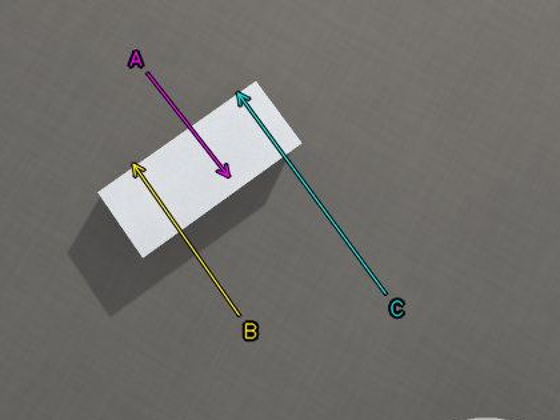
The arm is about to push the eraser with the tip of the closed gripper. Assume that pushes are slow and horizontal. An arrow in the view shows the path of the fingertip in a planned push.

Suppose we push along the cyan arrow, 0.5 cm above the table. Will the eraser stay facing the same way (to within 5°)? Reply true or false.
false
